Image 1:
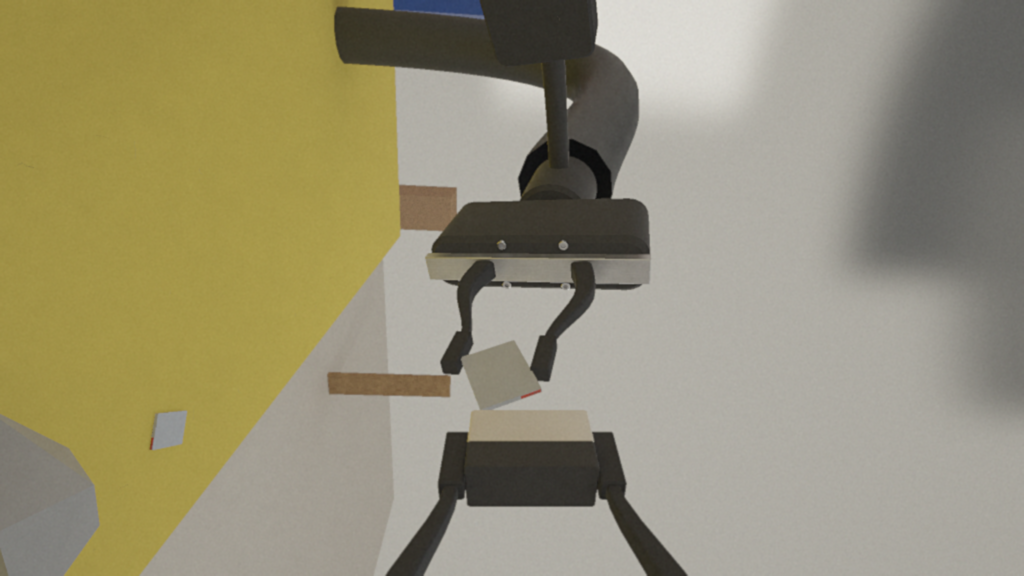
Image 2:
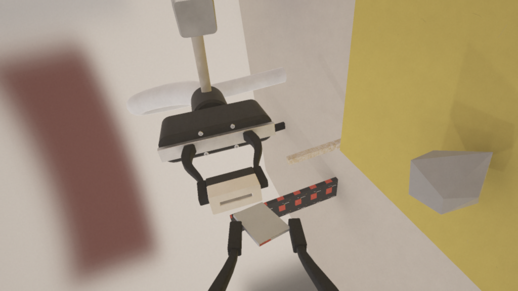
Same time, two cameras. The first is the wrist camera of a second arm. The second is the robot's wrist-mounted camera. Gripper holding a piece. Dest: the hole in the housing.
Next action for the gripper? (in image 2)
Tilt the piece's rear end 18.9° to the left and 2.7° away from the viewer, pivoting on its leading end. Roll it 9.1° anticlockwise, as seen from its rear end. Shift the piece 5.9 mm to the left and 0.9 mm away from the viewer. Then slide it straight in.

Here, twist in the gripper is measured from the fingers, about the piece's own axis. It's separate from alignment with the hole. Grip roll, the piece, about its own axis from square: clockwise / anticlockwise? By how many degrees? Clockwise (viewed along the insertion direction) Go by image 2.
1.4° clockwise

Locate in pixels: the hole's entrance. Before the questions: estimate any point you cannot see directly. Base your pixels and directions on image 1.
(528, 430)

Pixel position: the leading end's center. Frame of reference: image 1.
(511, 401)

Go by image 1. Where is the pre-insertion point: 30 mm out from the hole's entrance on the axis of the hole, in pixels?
(526, 376)

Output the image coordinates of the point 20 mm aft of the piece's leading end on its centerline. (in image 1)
(496, 367)

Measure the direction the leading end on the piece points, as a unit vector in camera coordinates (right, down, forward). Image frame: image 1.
[0.32, 0.48, -0.82]

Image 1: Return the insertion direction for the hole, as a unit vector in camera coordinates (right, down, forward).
[0.00, 0.44, -0.90]

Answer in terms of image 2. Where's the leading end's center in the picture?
(248, 208)

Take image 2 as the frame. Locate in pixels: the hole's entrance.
(236, 199)

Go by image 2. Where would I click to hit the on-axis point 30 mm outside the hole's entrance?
(245, 230)

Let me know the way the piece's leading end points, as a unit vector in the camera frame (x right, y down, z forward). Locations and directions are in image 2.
[-0.56, -0.33, 0.76]

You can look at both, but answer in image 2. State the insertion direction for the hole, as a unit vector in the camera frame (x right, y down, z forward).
[-0.28, -0.49, 0.83]

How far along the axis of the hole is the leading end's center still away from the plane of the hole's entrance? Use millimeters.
13.6 mm

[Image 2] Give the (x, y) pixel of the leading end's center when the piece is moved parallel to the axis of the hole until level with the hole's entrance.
(243, 196)

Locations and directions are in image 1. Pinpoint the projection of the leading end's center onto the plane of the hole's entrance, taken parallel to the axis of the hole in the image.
(511, 427)
